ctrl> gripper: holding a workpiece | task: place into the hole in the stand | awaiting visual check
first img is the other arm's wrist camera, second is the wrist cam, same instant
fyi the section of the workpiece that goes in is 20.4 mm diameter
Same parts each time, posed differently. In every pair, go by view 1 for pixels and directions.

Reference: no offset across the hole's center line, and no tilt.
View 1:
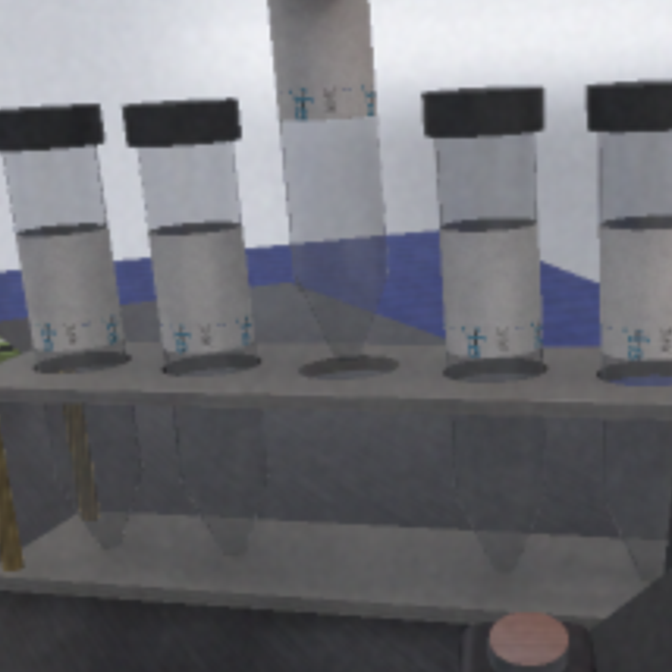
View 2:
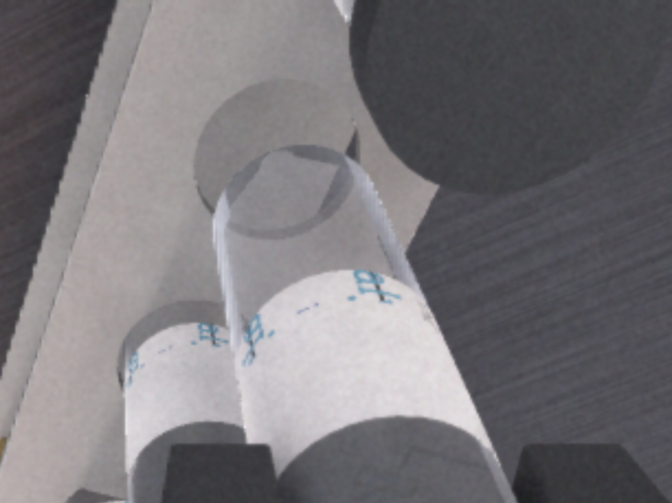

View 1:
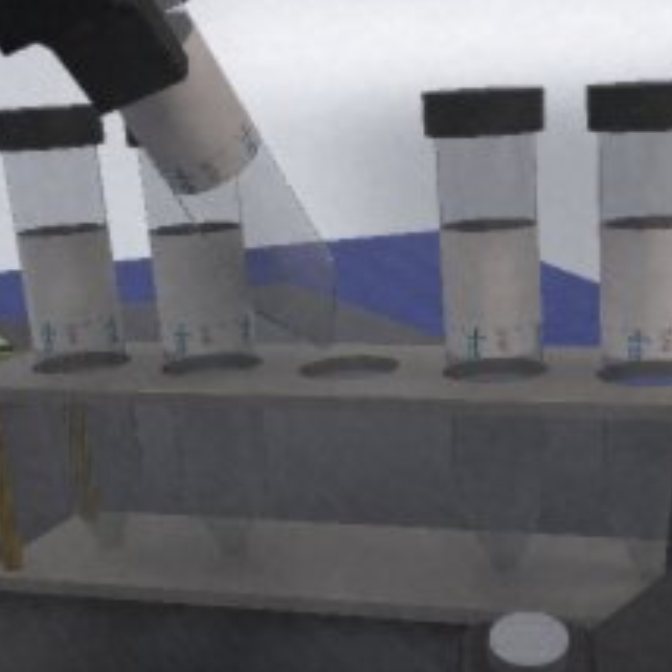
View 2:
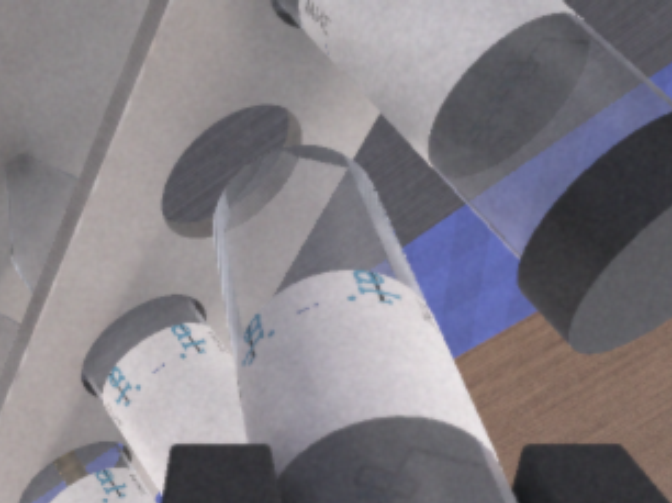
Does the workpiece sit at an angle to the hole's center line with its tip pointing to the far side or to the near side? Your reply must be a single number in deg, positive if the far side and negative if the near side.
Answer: 28
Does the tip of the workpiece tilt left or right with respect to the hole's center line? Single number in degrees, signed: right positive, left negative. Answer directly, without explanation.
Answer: 22
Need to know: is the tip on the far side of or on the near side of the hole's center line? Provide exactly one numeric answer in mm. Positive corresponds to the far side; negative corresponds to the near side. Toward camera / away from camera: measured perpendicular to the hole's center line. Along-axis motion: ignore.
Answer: 3.4
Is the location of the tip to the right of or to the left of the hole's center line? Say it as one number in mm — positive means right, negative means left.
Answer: -4.2
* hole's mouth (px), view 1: (349, 367)
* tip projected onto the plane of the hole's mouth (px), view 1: (330, 365)
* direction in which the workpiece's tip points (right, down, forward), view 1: [0.35, 0.60, 0.72]

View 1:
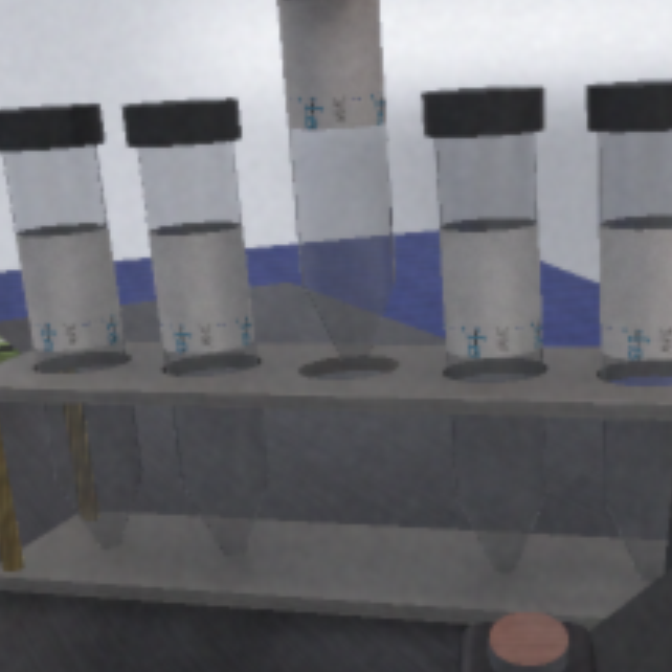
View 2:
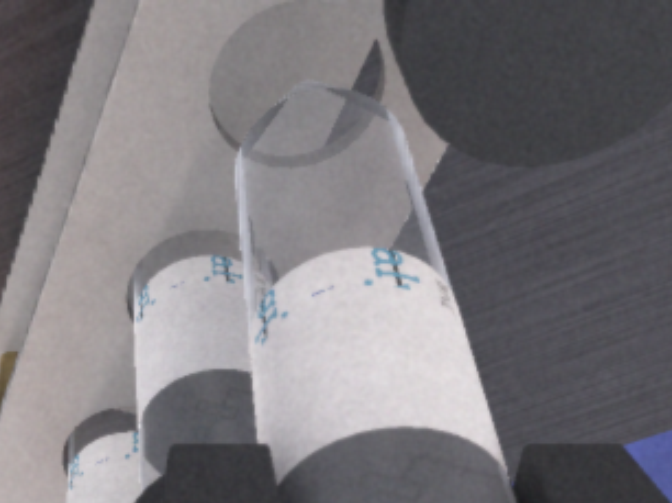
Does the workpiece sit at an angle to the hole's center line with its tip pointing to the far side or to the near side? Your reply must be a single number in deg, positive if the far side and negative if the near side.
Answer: 2
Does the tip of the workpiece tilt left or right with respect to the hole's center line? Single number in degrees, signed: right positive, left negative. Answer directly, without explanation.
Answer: 0
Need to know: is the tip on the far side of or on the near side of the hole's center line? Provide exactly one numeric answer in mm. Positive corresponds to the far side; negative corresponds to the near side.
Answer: 1.4
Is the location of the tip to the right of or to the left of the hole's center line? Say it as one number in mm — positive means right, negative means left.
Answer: 1.3
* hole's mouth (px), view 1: (349, 367)
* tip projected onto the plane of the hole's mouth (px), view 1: (355, 365)
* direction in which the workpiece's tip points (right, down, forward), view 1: [0.04, 0.93, 0.37]

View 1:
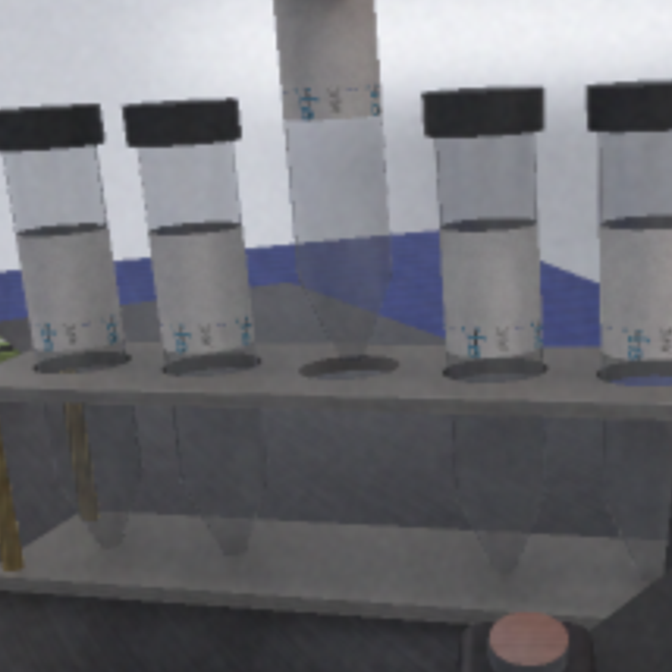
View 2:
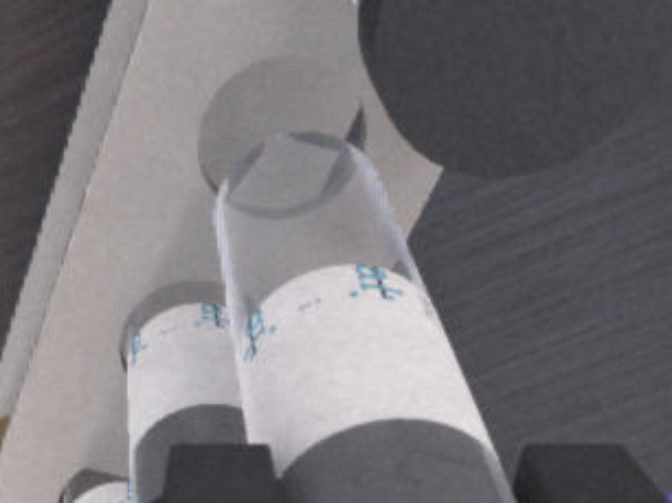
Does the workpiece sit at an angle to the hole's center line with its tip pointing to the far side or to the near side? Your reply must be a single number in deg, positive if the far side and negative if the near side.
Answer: 0
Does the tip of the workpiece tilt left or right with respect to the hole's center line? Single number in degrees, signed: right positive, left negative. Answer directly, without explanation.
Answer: 0
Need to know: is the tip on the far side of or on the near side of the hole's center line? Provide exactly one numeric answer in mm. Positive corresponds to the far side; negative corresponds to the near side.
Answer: -0.3
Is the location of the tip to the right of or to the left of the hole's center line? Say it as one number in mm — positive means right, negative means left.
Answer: 0.7
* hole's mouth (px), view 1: (349, 367)
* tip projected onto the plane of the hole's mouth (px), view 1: (352, 367)
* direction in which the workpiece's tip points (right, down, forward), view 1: [0.04, 0.94, 0.34]

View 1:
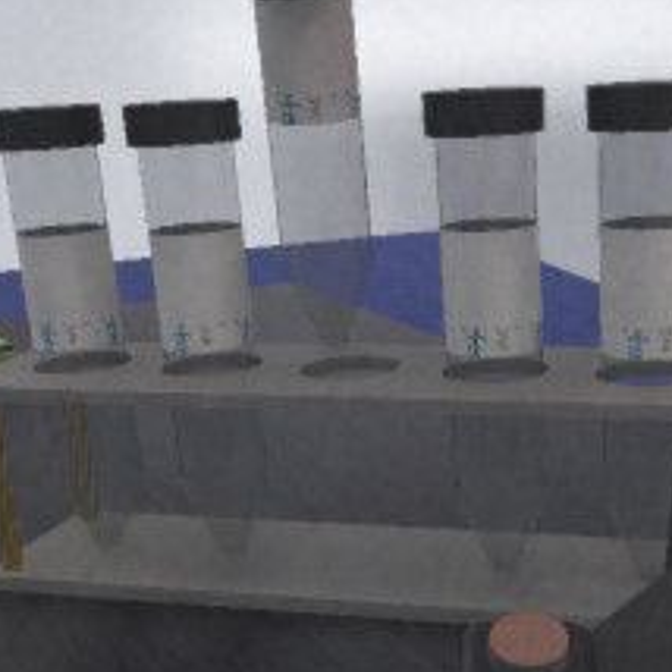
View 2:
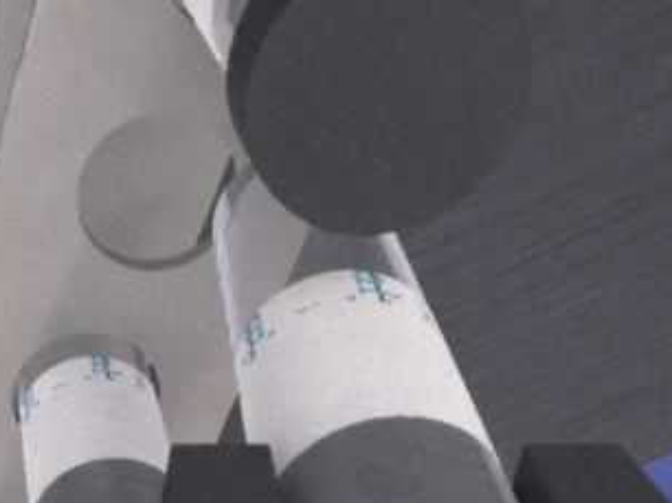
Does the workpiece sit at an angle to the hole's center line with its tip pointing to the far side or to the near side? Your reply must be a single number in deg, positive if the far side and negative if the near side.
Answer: 6
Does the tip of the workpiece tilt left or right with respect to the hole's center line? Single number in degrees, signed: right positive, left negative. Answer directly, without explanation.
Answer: 0
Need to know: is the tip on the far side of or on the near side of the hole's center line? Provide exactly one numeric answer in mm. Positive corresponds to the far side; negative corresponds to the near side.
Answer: 16.1
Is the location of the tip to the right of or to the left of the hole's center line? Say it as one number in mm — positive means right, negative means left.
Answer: -2.6
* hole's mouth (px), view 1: (349, 367)
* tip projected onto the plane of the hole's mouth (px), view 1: (336, 352)
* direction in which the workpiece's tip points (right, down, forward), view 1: [0.04, 0.90, 0.44]

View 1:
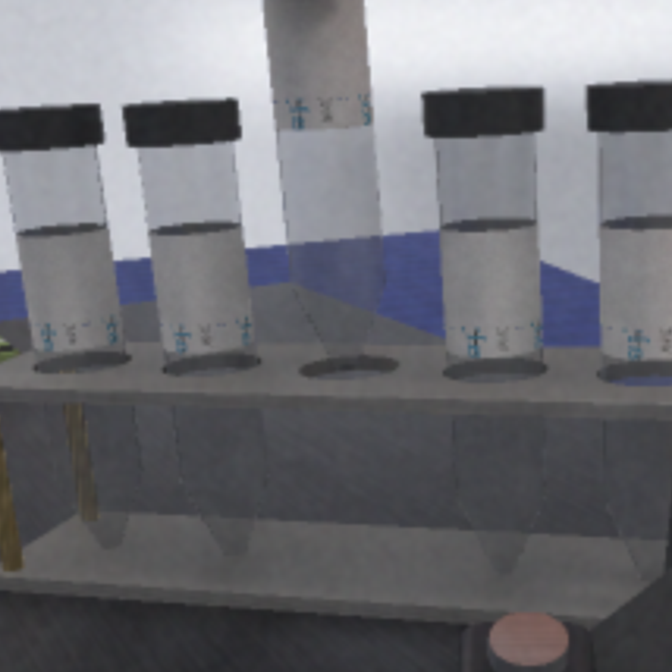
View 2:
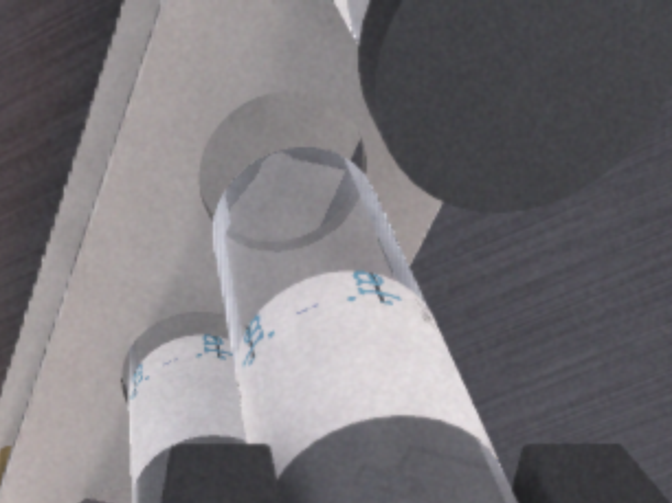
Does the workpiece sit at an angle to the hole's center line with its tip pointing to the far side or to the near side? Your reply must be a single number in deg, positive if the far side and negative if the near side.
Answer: 0
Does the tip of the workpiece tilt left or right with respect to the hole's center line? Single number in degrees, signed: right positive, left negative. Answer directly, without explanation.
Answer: 0
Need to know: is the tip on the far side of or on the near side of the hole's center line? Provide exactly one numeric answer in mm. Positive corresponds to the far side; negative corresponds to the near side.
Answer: -0.6
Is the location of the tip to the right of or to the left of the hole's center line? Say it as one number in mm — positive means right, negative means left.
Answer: -0.6
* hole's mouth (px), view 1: (349, 367)
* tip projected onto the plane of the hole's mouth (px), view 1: (346, 368)
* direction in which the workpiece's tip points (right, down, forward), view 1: [0.05, 0.94, 0.34]
